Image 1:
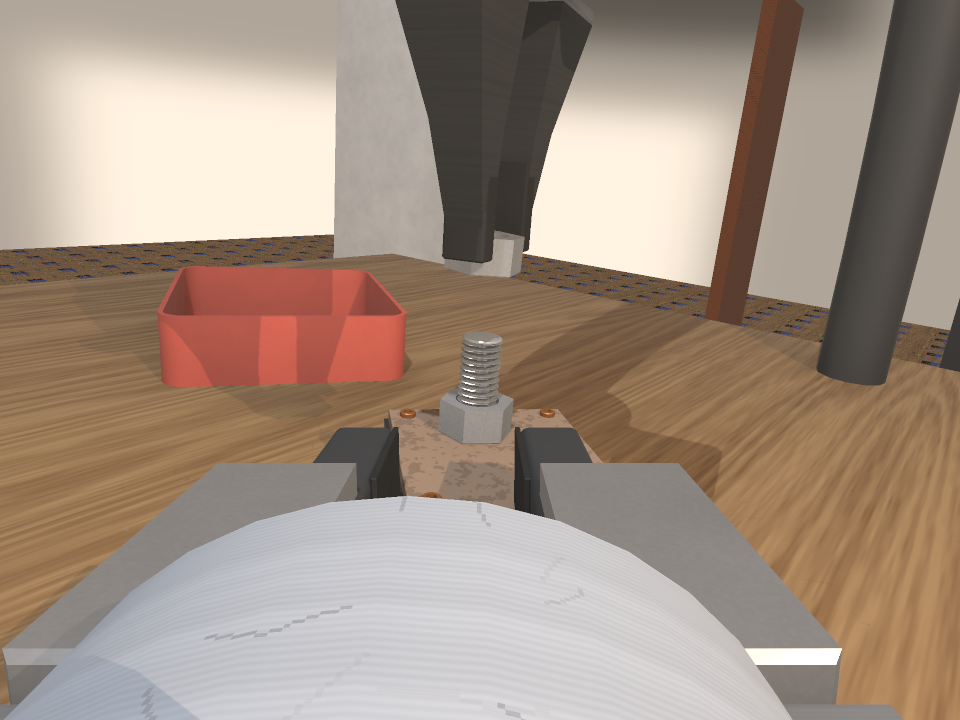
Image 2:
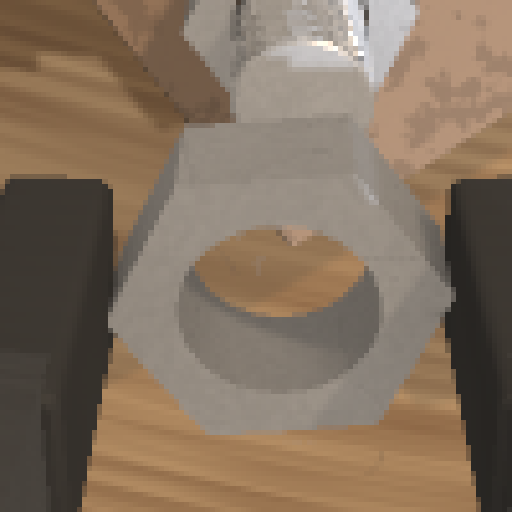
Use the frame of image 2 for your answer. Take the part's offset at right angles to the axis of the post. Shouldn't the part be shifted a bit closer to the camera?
Yes
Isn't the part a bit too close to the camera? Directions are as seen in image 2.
No
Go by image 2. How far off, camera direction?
2.4 mm too far from the camera.
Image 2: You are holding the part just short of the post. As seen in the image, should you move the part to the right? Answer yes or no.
Yes
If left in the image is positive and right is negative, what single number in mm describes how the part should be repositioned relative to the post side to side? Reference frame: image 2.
-1.9 mm
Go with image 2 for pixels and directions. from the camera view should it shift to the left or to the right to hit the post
to the right
